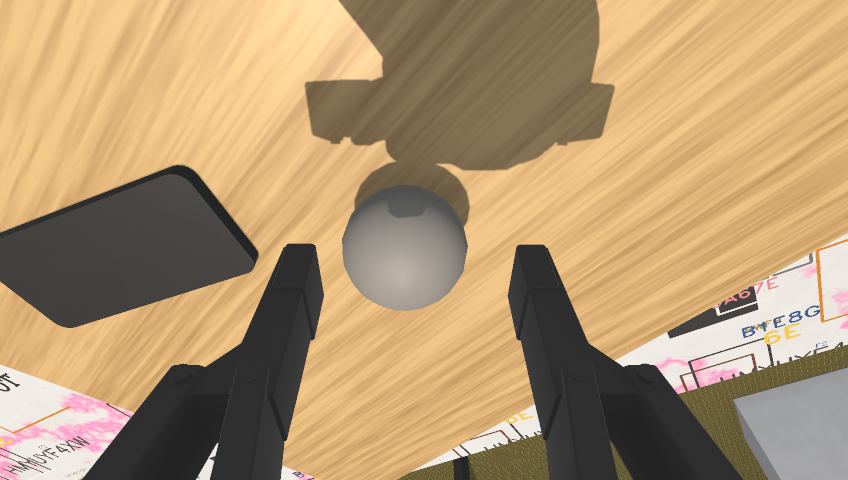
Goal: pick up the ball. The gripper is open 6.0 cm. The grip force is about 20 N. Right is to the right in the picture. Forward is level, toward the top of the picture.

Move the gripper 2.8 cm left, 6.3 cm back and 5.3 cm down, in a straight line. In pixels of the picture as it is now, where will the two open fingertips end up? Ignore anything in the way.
(299, 294) and (422, 294)

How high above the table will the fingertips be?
4.4 cm

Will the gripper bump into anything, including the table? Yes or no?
Yes
